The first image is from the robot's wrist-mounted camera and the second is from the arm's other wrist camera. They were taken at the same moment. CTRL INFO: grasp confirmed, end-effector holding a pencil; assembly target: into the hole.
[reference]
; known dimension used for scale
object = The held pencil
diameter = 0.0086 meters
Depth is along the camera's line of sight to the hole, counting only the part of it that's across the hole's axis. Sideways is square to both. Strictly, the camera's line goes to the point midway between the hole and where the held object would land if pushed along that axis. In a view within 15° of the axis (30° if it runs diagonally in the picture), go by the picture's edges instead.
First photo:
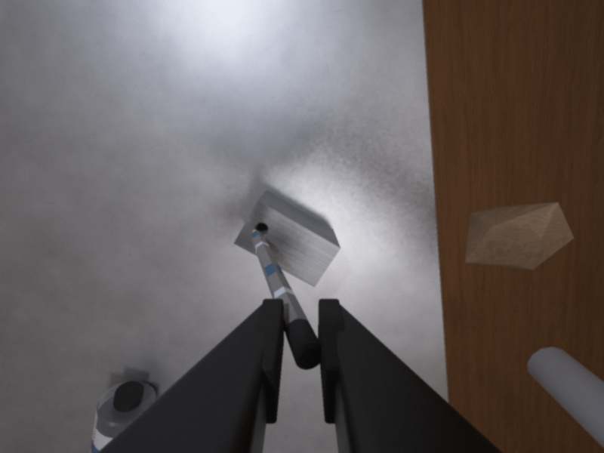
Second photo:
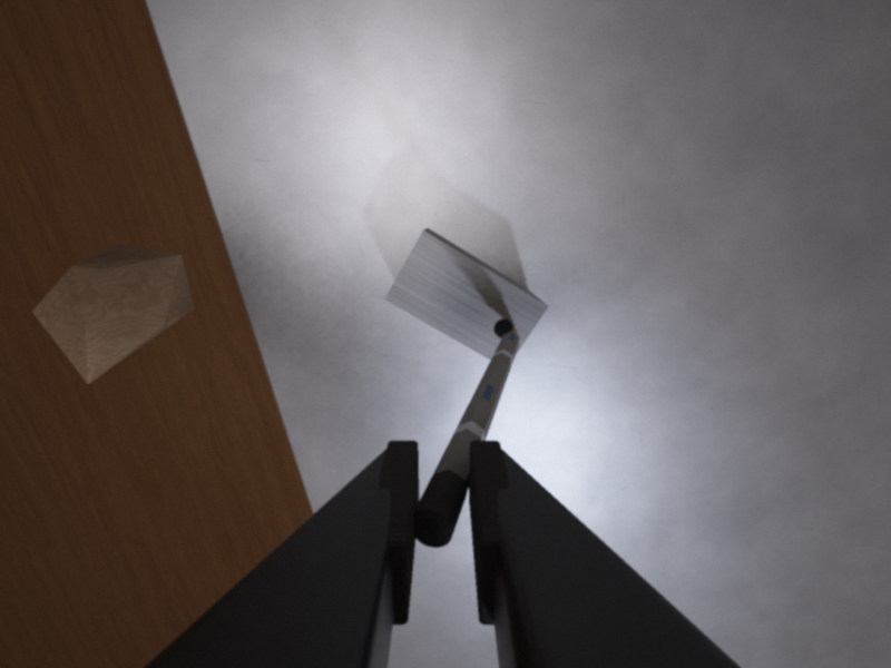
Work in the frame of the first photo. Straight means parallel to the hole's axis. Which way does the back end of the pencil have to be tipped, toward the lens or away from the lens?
Away from the lens
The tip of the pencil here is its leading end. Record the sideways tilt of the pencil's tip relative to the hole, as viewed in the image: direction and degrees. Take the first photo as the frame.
Left, 13.1°
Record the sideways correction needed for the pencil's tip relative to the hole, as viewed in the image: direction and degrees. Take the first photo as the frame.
Right, 13.1°
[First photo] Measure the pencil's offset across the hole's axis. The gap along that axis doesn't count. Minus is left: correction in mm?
5.1 mm
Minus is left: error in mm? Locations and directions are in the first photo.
-5.1 mm
